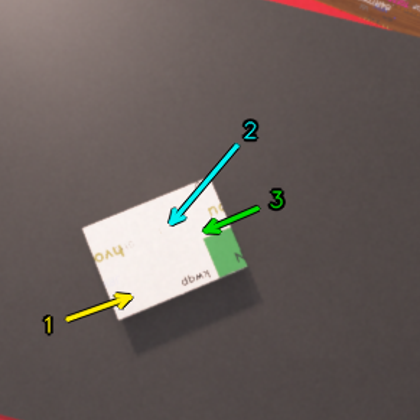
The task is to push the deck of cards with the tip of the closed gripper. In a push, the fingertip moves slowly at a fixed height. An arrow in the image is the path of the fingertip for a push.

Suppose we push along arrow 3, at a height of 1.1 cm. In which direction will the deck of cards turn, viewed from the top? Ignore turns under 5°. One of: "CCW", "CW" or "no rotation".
no rotation

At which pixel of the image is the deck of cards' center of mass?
(164, 248)

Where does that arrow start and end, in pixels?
From (257, 208) to (205, 230)
